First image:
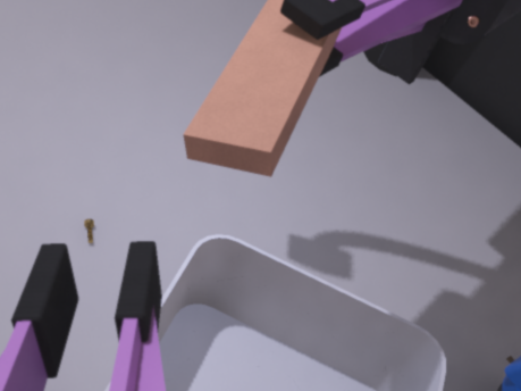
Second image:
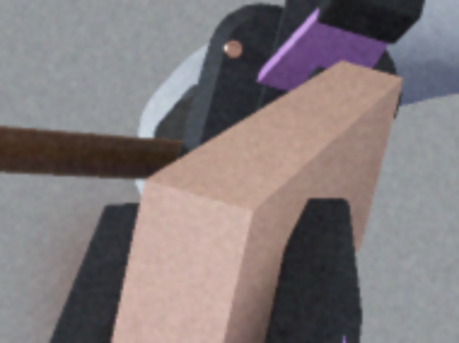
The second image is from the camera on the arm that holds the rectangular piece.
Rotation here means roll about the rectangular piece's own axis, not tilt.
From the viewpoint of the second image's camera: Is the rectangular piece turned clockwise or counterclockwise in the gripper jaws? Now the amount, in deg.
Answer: clockwise, 17°
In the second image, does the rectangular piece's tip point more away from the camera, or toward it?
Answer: away
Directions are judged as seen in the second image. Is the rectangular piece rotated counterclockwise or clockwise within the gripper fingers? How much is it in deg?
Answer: clockwise, 17°
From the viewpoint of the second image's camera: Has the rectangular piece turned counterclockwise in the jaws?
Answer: no
